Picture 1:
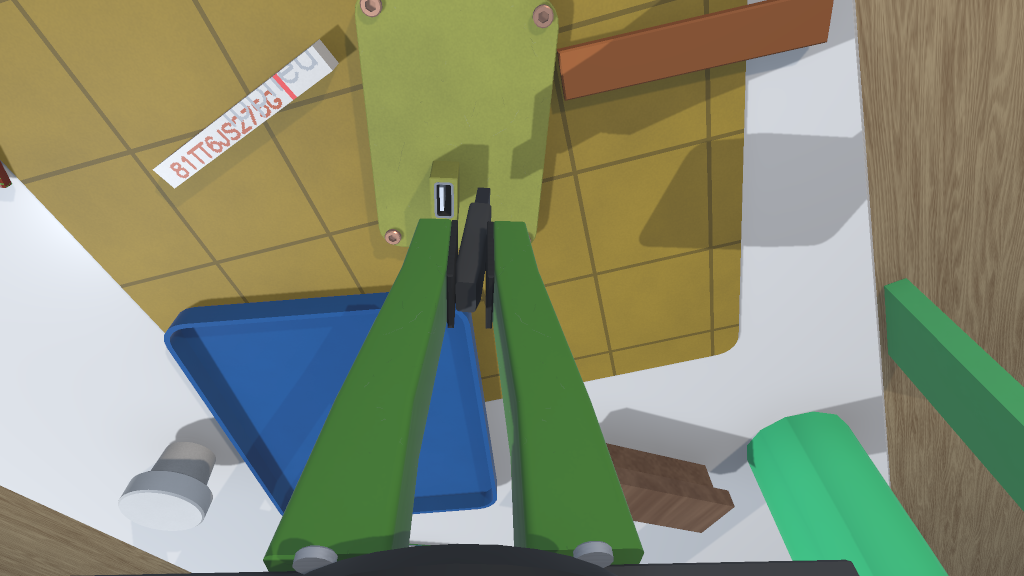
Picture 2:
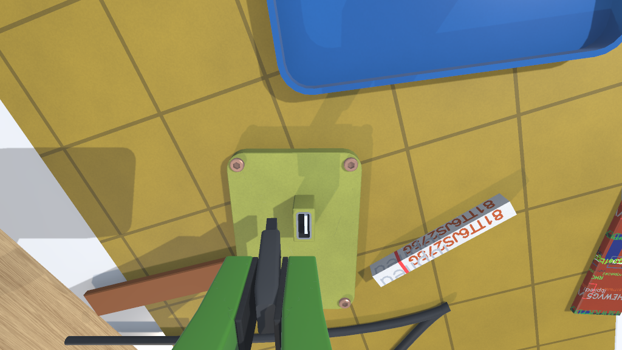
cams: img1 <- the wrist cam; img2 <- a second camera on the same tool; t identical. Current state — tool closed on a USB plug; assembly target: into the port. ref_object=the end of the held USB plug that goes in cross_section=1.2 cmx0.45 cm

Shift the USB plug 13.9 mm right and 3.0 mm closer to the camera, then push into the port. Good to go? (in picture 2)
No. Tilt the USB plug's rear end 5° left and 3° farther from the camera, pivoting on its tip. Then make that move, and push it straight in.
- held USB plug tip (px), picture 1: (483,202)
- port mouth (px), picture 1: (444,200)
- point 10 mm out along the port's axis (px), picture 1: (442,214)
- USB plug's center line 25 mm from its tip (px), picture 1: (476,242)
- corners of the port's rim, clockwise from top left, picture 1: (436,184), (451,185), (451,216), (437,215)
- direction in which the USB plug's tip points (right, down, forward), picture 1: [0.05, -0.64, 0.77]
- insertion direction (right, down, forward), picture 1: [-0.05, -0.61, 0.79]
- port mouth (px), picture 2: (303,226)
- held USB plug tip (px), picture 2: (272,229)
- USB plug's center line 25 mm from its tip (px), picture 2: (270,263)
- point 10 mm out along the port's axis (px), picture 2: (303,238)
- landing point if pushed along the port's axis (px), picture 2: (272,227)
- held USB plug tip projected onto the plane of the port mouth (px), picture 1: (483,200)
